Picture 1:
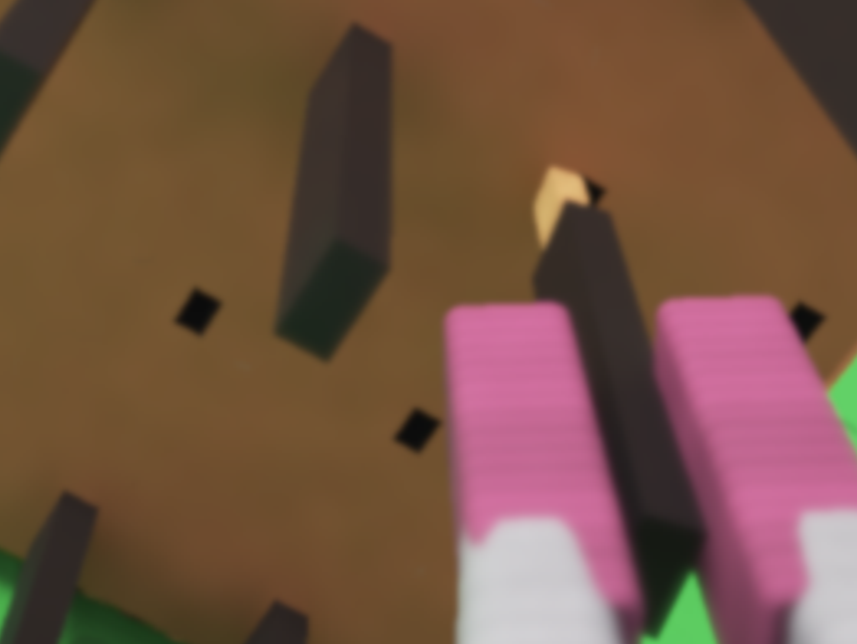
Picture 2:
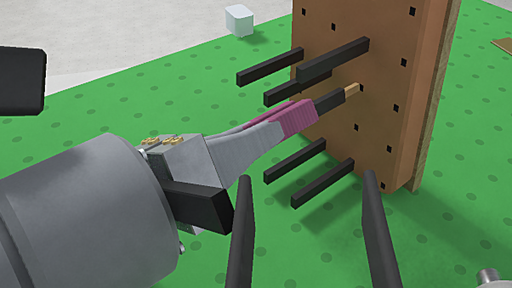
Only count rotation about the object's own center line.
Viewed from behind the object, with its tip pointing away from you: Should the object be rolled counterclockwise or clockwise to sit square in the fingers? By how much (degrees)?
counterclockwise, 21 degrees

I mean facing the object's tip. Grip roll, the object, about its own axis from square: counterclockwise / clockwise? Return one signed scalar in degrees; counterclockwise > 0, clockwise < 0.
21

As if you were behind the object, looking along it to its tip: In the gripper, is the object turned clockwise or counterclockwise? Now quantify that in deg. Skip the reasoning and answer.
clockwise, 21 degrees

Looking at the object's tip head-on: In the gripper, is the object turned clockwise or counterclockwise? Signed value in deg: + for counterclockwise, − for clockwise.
21

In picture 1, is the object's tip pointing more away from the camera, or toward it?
away
